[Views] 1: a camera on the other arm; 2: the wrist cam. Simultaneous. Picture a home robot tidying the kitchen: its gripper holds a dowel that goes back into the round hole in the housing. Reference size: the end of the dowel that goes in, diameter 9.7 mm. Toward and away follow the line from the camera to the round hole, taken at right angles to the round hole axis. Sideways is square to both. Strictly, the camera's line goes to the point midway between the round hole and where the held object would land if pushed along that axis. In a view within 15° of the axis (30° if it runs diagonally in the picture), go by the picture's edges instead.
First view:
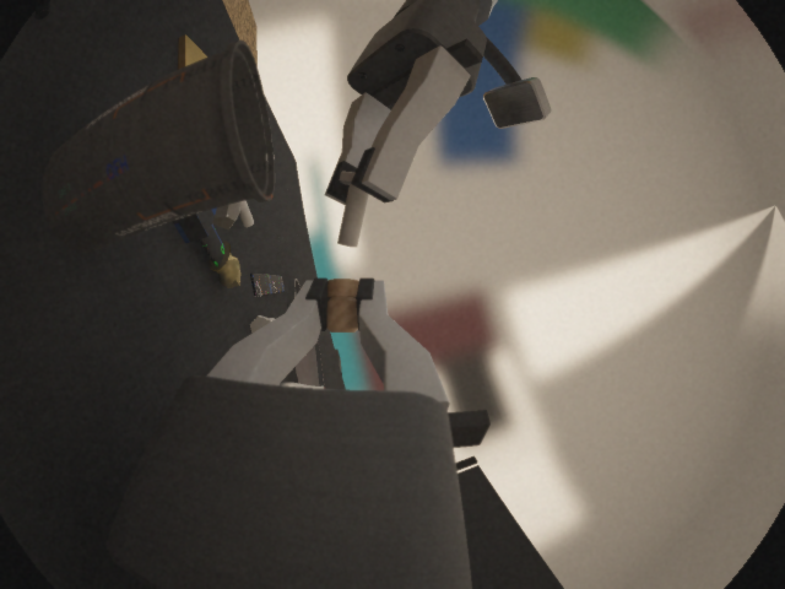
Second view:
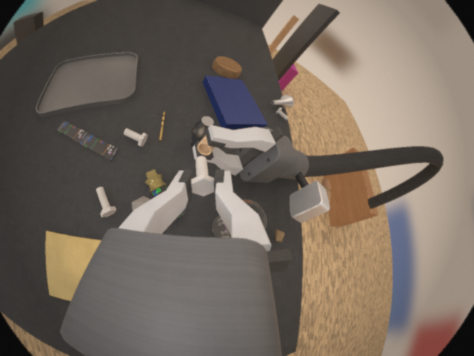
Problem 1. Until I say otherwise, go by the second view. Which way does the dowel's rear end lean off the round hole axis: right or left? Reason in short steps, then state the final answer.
Tip at (201, 160)
30 mm back along its center line: (203, 185)
If it were straight, that would be at (186, 183)
The difference has a component of 15.2 px right
At about 1.29 px/mm, that's 15.2 / 1.29 = 11.8 mm
Its rear end leans asin(11.8 / 30) = 23° that way, so its tip points left
So: right
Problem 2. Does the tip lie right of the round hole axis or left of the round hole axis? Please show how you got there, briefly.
Tip at (201, 160), round hole at (204, 149)
Gap along the axis ≈ 16.5 mm
Pushed straight in, it lands at (207, 150)
Its miss has a component of 3.7 px right
Scale that way ≈ 1.03 px/mm
Offset = 3.7 / 1.03 = 3.6 mm
So: right
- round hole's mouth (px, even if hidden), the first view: (343, 280)
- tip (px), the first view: (347, 245)
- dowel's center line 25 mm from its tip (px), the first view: (358, 192)
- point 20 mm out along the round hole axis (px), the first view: (345, 240)
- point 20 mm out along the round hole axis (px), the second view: (195, 161)
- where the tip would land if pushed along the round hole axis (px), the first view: (346, 279)
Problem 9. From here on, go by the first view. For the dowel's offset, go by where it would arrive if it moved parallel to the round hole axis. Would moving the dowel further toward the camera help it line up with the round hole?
No
